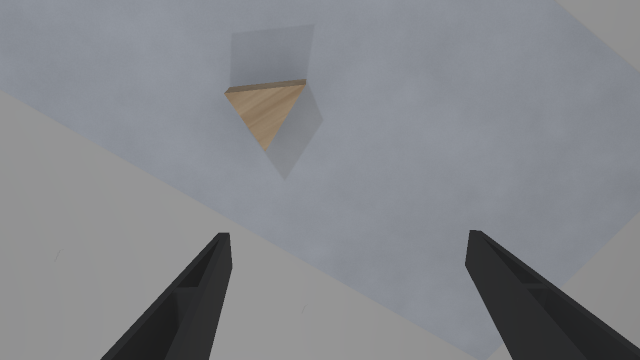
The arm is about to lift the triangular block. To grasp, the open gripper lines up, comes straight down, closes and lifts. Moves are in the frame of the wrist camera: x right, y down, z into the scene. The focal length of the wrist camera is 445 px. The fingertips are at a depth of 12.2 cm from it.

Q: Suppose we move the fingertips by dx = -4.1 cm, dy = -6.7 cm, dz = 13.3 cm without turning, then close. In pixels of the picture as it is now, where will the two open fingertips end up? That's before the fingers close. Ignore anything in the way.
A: (206, 97) and (319, 96)

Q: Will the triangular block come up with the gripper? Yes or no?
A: Yes
